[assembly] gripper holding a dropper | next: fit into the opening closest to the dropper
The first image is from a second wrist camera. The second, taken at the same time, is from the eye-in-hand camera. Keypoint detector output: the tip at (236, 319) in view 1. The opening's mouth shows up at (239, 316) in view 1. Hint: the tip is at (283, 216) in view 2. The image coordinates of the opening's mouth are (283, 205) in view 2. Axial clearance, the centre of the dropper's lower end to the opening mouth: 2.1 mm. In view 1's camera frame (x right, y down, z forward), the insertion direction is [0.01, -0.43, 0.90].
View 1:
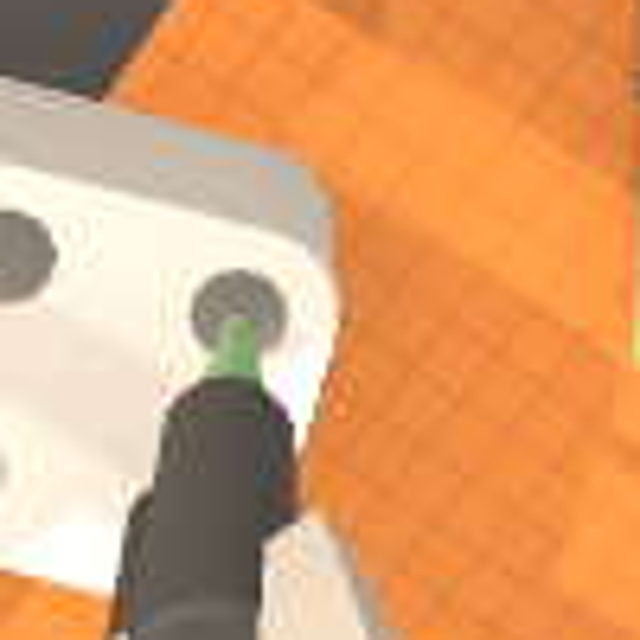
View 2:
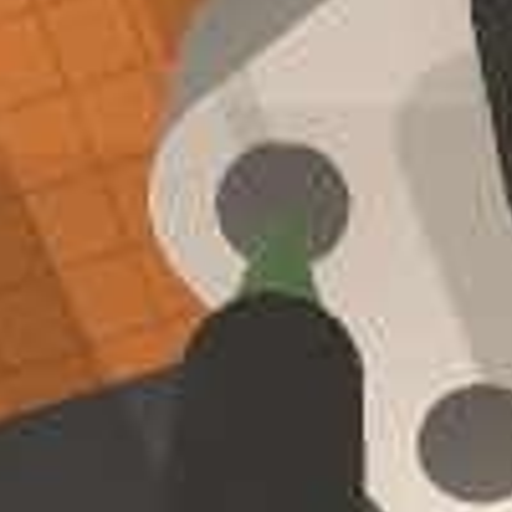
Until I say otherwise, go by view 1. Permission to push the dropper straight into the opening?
Yes. It's lined up and straight, so guide it straight in.
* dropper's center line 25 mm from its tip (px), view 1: (232, 385)
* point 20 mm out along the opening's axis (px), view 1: (235, 367)
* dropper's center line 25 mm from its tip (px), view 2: (276, 307)
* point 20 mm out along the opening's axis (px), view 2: (278, 275)
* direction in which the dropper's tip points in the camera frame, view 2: [0.01, -0.43, 0.91]
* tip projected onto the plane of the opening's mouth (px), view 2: (284, 209)
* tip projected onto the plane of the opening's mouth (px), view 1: (237, 314)
